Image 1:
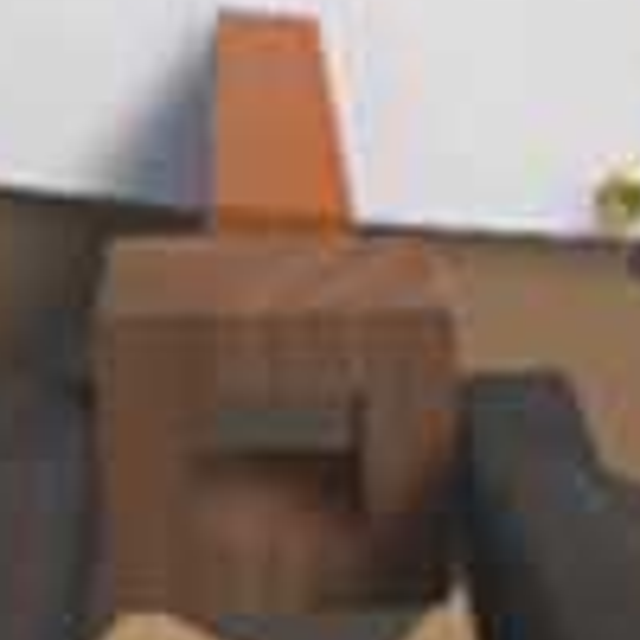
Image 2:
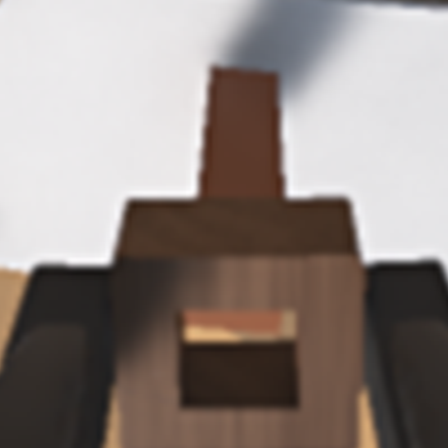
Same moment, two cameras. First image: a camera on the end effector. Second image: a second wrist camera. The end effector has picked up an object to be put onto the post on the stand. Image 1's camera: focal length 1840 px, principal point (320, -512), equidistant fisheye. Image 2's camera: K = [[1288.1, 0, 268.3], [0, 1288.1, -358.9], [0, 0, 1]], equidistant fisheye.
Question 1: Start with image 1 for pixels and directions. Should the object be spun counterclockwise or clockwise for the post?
Clockwise

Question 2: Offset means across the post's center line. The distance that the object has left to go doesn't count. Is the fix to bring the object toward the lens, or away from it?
Toward the lens, 4.6 mm.

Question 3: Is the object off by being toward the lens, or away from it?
Away from the lens, 4.6 mm.
